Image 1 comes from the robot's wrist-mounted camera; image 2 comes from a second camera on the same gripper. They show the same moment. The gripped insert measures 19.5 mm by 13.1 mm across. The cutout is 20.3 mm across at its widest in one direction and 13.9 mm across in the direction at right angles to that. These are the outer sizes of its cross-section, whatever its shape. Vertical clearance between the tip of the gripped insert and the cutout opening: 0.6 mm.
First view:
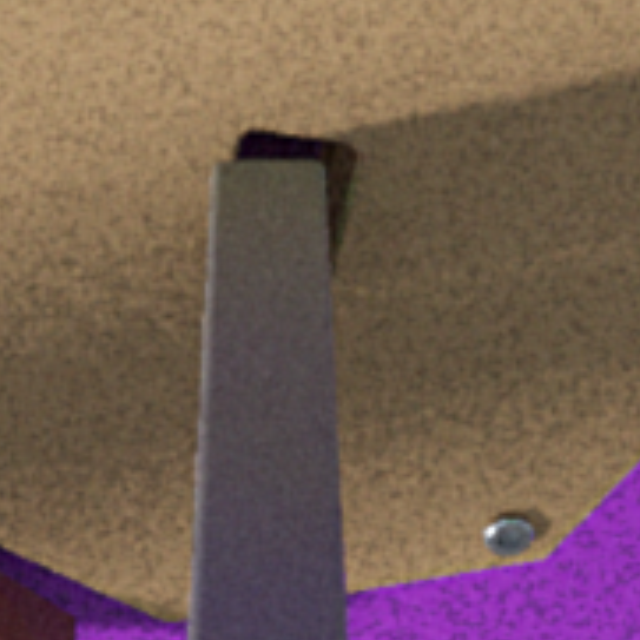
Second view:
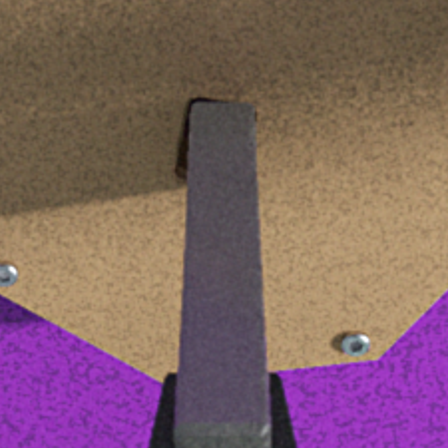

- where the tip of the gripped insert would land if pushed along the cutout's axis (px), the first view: x=268, y=225
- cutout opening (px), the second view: x=213, y=145
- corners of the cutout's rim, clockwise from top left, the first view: x=244, y=129, x=361, y=148, x=322, y=291, x=209, y=274
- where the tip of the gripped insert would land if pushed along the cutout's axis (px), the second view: x=222, y=138
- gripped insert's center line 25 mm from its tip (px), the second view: x=222, y=207
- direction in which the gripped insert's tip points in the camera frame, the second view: [0.00, -0.51, 0.86]

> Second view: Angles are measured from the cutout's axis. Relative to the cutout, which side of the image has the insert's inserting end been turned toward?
Left

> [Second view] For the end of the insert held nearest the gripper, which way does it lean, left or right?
right

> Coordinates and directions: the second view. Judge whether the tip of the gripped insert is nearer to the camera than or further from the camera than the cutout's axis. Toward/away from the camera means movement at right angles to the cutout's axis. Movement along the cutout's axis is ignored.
nearer

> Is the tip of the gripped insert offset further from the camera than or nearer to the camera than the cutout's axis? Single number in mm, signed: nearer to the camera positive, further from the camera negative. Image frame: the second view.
1.9
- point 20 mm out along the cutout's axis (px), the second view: x=208, y=196
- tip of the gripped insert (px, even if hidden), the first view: x=268, y=228
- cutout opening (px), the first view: x=284, y=212
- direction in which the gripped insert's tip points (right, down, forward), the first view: [0.00, -0.51, 0.86]

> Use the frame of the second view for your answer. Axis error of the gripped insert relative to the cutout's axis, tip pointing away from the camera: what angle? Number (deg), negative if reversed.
-1

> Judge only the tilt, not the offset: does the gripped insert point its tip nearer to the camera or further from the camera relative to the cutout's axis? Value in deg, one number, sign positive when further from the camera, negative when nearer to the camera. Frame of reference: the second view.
-1
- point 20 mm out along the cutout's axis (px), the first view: x=294, y=309
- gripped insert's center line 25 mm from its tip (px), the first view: x=268, y=347
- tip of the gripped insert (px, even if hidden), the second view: x=222, y=140

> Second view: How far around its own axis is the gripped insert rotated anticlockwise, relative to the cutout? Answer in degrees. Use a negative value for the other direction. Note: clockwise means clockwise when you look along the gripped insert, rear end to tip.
12

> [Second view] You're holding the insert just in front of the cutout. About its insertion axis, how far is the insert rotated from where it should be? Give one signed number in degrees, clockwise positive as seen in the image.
-12°
